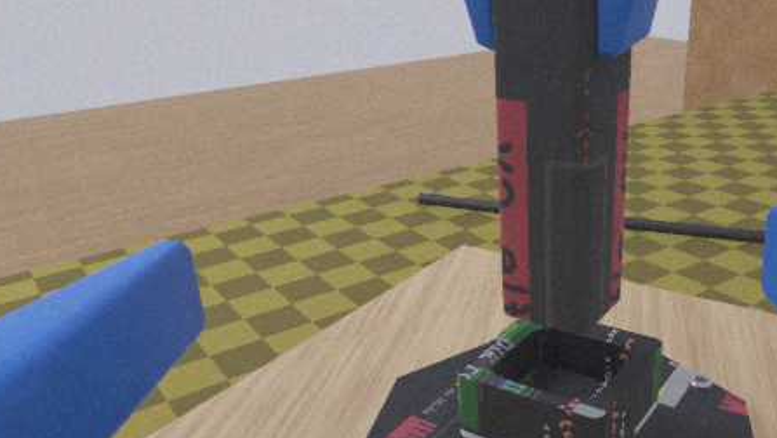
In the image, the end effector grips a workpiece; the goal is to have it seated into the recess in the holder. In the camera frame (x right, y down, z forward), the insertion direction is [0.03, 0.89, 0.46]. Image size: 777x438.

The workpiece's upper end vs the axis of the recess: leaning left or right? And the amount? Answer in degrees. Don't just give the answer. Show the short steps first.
Tip at [562, 305]
50 mm back along its center line: [563, 78]
If it were straight, that would be at [564, 78]
The difference has a component of 0.5 px left
At about 5.14 px/mm, that's 0.5 / 5.14 = 0.1 mm
Its upper end leans asin(0.1 / 50) = 0° that way
Answer: 0°
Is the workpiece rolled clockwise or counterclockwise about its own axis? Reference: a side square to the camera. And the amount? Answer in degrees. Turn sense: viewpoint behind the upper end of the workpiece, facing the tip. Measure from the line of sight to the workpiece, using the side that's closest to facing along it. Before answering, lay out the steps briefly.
Across its tip, its midline runs from [523, 295] to [603, 315]
Square to the camera, that would run from [517, 305] to [607, 305]
So it's rolled about 28° clockwise
Answer: 28° clockwise
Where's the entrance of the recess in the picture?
[561, 356]
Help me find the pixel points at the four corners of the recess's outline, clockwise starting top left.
[483, 367], [540, 319], [636, 344], [588, 400]
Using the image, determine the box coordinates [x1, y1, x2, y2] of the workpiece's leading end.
[500, 278, 622, 336]
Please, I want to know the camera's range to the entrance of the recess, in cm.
17.8 cm
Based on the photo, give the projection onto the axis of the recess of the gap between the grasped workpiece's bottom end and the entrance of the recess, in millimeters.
14.7
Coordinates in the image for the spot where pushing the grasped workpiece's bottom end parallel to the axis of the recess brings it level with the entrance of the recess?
[561, 360]
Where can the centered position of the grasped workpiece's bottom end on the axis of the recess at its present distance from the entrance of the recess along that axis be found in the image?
[562, 301]
